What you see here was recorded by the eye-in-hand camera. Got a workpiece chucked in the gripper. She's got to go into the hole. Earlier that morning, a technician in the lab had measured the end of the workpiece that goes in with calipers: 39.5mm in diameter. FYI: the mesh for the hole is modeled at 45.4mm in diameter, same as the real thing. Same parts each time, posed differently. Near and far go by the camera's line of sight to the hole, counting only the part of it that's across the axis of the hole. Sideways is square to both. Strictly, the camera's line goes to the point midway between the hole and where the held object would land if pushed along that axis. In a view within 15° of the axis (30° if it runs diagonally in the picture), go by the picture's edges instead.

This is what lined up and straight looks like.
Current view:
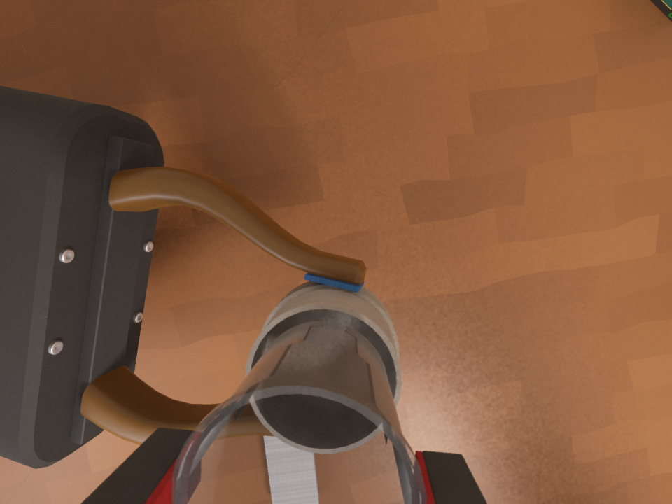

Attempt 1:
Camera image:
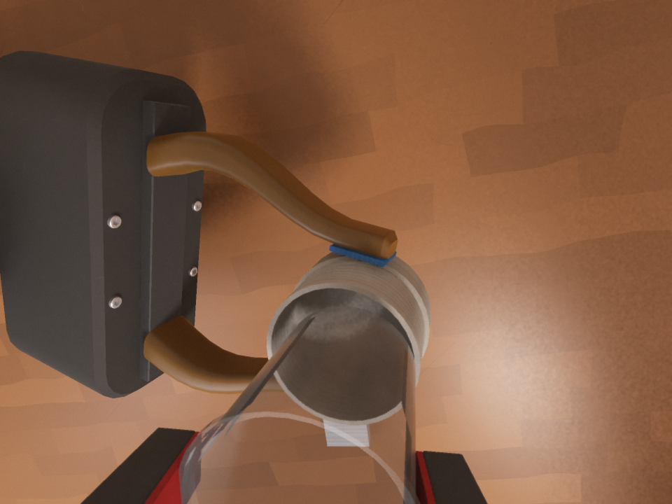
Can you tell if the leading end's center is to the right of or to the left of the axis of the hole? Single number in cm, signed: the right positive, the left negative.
0.4
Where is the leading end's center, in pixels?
(348, 367)
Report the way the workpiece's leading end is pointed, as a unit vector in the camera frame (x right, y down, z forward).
[0.22, -0.28, 0.93]
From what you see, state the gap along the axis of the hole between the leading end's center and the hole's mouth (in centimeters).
0.3 cm

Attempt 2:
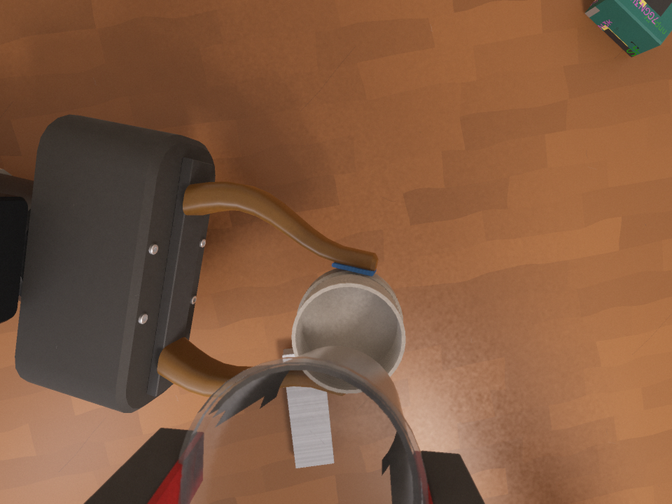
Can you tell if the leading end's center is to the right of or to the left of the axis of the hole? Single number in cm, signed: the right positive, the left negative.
-0.2
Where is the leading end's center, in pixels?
(335, 412)
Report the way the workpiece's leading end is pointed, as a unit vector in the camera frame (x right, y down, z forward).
[0.13, 0.11, 0.99]
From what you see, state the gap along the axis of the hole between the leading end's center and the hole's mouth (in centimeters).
5.0 cm

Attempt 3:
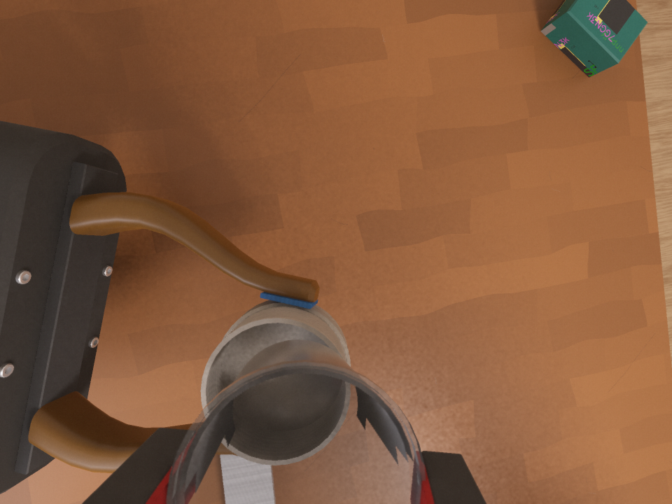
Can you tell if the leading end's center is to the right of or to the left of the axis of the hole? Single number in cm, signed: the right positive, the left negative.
0.7
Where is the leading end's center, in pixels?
(296, 405)
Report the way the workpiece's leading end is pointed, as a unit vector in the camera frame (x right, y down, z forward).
[-0.13, 0.06, 0.99]
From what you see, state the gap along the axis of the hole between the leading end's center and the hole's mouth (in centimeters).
0.9 cm

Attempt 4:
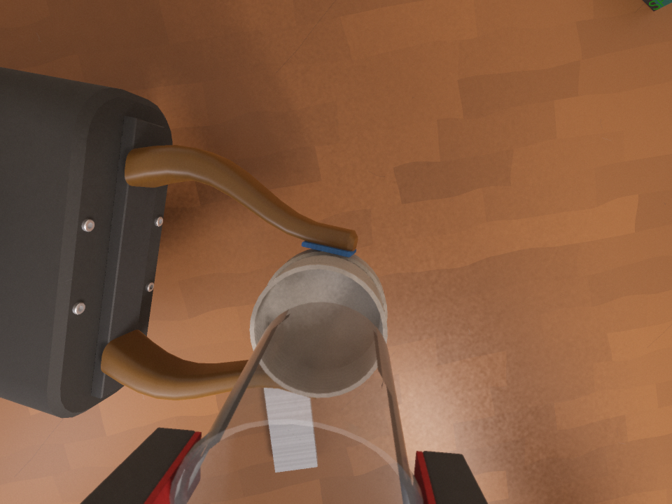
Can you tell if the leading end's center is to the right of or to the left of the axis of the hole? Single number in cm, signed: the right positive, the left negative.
0.4
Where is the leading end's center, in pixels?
(323, 362)
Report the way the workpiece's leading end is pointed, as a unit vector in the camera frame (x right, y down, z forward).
[0.06, -0.32, 0.95]
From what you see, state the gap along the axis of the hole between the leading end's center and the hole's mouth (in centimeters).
2.1 cm

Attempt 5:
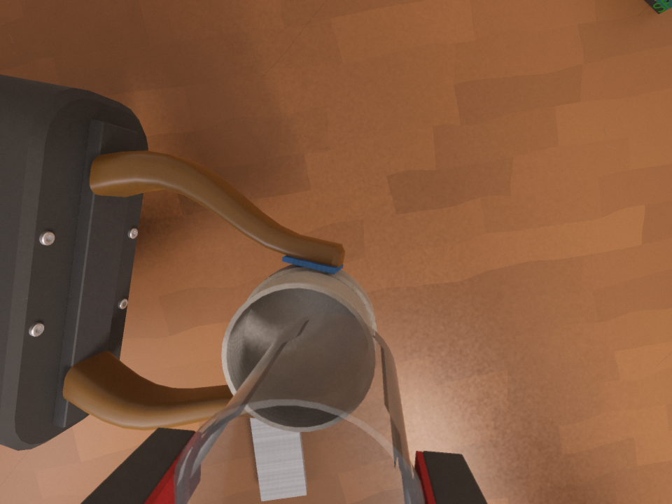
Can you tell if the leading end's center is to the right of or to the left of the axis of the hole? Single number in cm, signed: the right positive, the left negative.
1.1
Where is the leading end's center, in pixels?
(330, 374)
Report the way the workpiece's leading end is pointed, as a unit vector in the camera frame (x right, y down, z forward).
[0.10, -0.20, 0.97]
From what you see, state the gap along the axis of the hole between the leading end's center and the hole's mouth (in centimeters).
0.5 cm

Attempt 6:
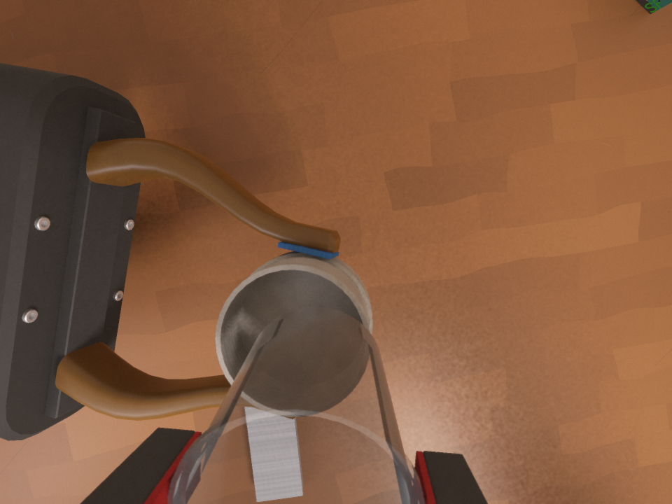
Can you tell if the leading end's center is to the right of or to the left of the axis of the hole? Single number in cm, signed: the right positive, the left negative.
1.0
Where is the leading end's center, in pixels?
(316, 367)
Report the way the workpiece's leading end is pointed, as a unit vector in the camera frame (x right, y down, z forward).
[0.01, -0.27, 0.96]
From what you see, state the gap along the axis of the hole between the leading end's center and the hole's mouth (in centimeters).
0.4 cm

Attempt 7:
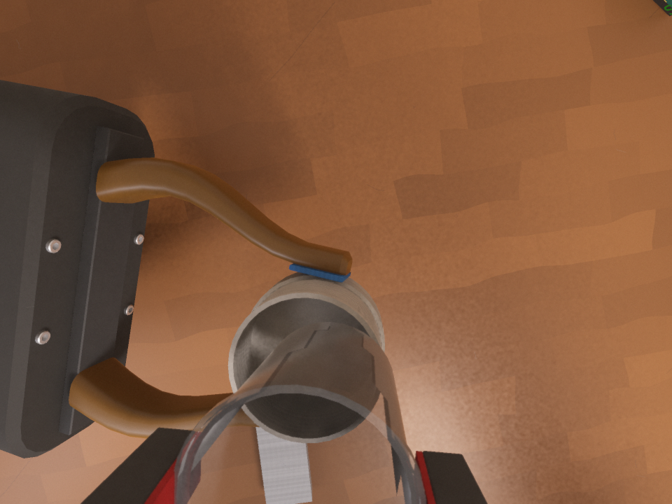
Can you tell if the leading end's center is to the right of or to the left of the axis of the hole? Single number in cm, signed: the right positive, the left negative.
0.8
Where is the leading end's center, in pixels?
(329, 385)
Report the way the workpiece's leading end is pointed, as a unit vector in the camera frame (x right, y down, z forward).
[0.09, -0.11, 0.99]
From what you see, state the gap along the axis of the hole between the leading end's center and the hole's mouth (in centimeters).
0.2 cm
